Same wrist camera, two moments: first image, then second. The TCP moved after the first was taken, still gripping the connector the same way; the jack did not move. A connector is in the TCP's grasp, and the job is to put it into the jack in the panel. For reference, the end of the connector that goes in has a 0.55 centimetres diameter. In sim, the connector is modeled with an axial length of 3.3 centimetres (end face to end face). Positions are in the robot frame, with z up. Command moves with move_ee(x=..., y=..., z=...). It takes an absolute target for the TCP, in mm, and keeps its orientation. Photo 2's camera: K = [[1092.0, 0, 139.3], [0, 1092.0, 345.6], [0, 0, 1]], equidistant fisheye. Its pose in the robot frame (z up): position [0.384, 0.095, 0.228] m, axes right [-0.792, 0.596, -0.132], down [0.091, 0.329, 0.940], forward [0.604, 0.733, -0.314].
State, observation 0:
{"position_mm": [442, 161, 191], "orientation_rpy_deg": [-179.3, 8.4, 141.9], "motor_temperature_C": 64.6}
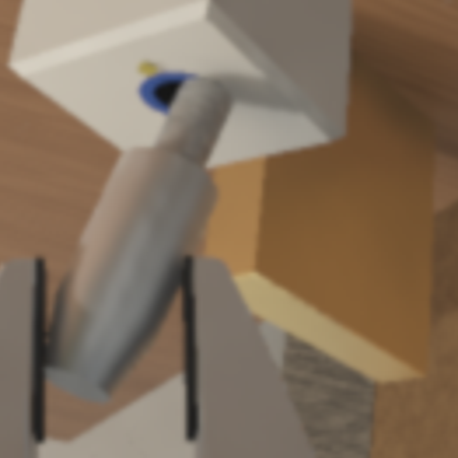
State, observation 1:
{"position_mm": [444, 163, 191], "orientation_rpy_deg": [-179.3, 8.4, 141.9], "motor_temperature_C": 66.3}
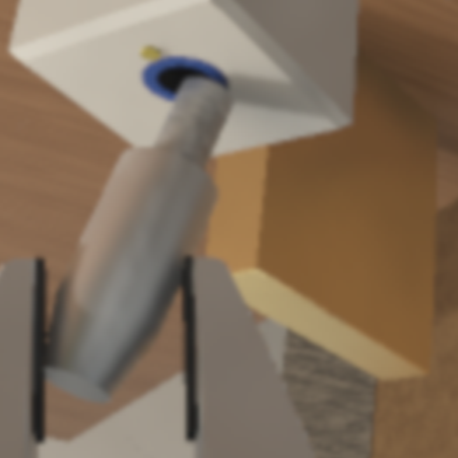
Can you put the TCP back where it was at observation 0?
move_ee(x=442, y=161, z=191)
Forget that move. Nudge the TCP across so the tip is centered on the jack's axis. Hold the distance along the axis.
move_ee(x=446, y=161, z=191)
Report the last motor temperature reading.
66.3 C
